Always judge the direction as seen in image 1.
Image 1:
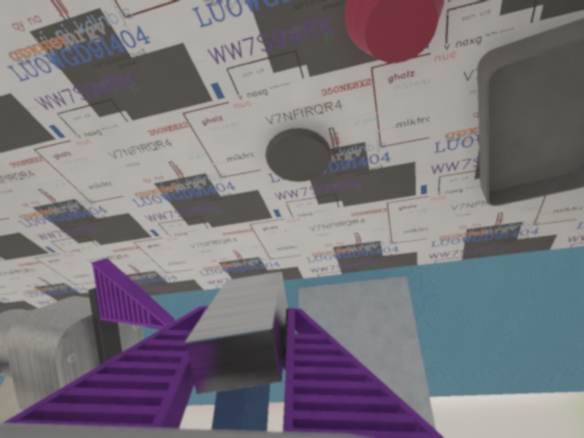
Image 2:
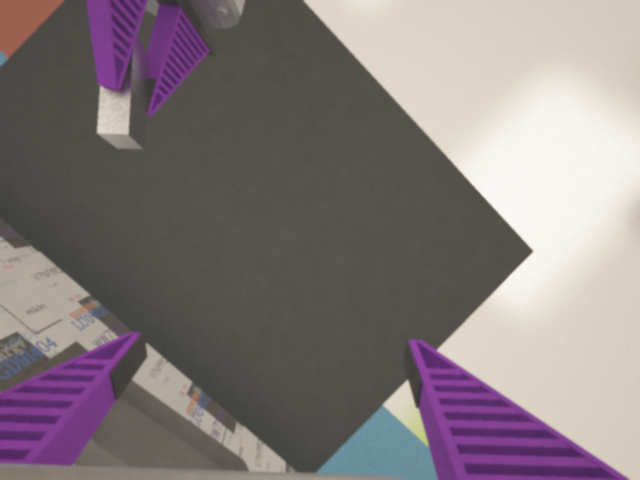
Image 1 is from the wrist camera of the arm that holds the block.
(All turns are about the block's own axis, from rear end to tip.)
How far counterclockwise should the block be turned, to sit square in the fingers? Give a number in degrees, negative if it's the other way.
-11
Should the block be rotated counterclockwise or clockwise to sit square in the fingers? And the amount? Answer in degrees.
Clockwise, 11 degrees
